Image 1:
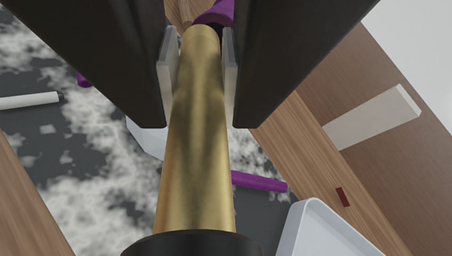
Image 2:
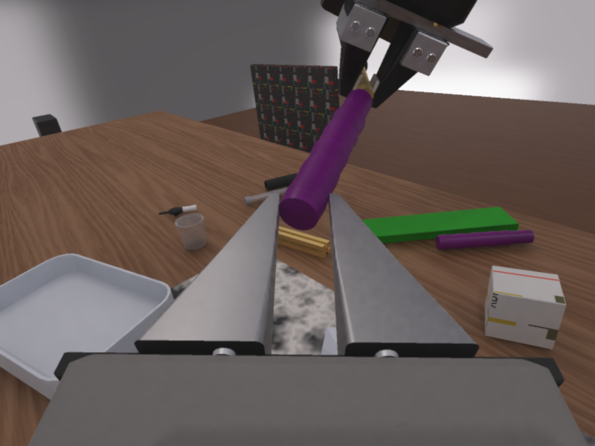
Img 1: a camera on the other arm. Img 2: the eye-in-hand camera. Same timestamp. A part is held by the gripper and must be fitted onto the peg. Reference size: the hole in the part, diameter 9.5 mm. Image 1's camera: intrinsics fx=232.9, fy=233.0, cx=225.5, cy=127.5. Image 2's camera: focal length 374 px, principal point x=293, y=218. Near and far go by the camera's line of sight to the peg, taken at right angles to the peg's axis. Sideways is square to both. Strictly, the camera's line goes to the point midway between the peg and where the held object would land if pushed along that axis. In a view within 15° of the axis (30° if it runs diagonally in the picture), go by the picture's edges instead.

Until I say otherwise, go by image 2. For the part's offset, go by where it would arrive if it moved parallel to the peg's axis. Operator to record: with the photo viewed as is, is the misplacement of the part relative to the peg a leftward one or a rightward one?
Leftward
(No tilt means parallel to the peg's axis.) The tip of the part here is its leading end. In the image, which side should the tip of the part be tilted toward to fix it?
Left
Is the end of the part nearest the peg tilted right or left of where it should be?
right
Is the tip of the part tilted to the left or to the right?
The tip is tilted to the right.
